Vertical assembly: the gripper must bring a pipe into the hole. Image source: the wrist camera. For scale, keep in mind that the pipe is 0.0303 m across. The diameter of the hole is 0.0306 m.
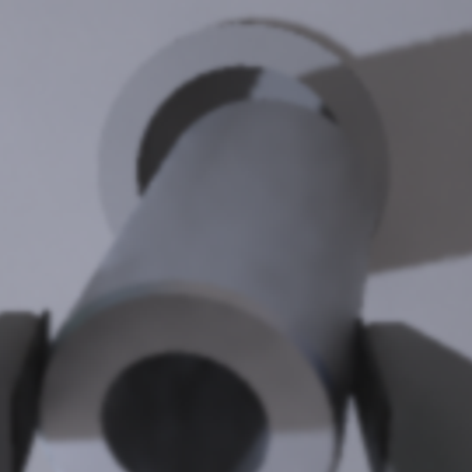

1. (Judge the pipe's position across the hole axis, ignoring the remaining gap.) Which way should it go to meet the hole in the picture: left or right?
Left

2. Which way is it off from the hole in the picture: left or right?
Right

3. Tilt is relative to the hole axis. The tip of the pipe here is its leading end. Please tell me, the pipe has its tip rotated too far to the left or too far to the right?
Too far to the right.

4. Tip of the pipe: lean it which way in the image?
Left

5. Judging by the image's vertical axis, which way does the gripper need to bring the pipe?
Up

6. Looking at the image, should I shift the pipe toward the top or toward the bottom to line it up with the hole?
Shift it toward the top of the image.

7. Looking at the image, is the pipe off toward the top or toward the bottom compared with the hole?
It's off toward the bottom of the image.

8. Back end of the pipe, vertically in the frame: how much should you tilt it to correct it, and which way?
12°, up

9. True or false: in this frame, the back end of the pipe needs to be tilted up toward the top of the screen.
True
